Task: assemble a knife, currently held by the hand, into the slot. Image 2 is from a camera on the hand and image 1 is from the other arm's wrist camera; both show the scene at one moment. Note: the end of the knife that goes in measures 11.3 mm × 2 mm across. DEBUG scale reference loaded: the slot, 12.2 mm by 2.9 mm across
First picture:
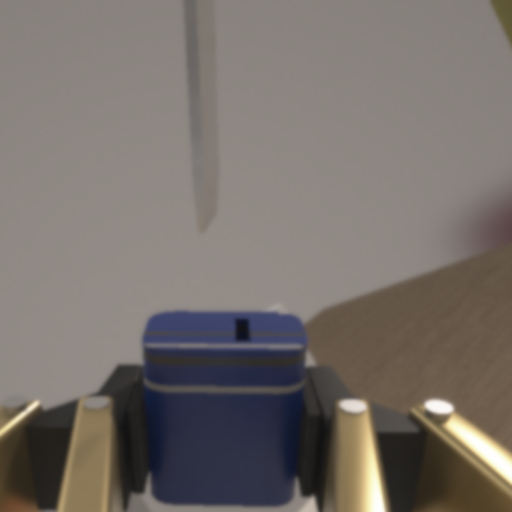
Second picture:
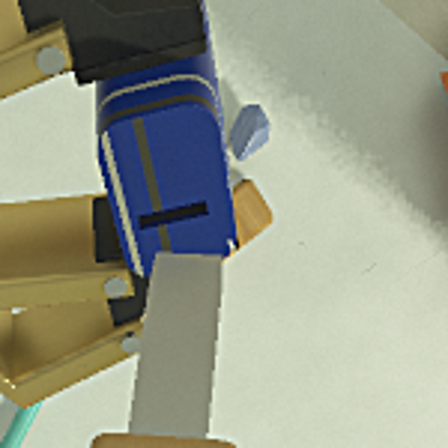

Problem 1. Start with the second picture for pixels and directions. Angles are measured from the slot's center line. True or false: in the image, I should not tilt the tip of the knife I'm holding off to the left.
False

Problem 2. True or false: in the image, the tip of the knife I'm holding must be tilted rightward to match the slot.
False

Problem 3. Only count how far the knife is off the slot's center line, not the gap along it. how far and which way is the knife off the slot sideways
2.3 mm right

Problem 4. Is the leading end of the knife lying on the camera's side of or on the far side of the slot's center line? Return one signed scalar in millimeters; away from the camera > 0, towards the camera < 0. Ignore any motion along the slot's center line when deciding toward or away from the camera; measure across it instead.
-7.0

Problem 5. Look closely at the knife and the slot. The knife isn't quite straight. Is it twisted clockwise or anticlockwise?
clockwise

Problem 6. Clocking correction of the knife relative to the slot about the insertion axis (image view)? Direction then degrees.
CCW 12 deg
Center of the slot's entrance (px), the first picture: (242, 329)
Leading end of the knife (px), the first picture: (208, 222)
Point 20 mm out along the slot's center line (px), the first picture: (245, 225)
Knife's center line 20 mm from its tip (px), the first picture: (203, 104)
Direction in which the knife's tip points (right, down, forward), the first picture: [0.05, 0.82, 0.57]
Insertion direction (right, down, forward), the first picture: [0.01, 0.89, 0.46]
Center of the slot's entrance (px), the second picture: (172, 215)
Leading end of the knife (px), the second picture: (189, 256)
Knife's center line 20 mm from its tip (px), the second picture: (178, 345)
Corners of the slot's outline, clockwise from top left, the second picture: (136, 216), (206, 200), (208, 214), (139, 230)
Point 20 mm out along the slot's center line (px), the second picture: (178, 294)
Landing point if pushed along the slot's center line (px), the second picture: (183, 177)
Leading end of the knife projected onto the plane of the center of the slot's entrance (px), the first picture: (208, 323)

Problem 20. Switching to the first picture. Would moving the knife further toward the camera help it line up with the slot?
Yes

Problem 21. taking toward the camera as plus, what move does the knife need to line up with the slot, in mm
+3.0 mm
